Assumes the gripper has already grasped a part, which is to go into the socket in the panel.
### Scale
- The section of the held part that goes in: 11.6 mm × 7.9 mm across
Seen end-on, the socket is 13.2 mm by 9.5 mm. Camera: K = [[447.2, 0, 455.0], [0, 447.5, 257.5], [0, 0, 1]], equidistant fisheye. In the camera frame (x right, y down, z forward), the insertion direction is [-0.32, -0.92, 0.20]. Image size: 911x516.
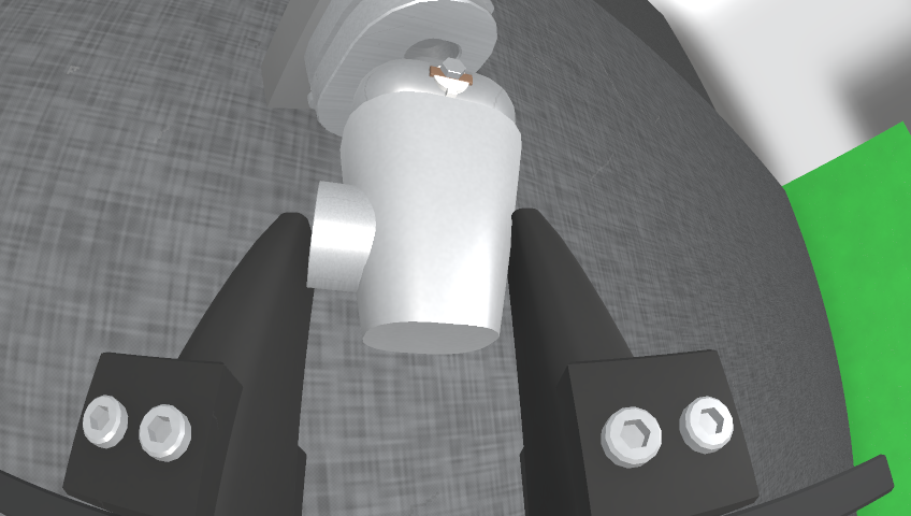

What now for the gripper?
Swing the part's back end 14 deg to the right and 16 deg away from the viewer, pivoting on its tip. Twist it 17 deg clockwise, as seen from its back end. Shift the part 1.8 mm to the right and 1.2 mm away from the viewer. Then guide it straight in.

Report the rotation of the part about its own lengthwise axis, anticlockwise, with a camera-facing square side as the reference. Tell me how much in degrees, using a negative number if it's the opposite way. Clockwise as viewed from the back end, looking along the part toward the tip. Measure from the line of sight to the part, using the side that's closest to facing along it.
-16

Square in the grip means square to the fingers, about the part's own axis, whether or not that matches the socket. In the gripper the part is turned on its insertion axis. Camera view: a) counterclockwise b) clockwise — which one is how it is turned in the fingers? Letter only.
b
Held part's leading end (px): (430, 71)
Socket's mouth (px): (433, 56)
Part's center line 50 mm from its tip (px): (429, 295)
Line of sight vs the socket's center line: 53 deg
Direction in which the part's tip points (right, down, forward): [-0.03, -0.90, 0.43]
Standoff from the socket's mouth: 4.6 mm
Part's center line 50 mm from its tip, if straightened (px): (515, 296)
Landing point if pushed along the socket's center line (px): (423, 56)
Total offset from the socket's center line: 2.2 mm
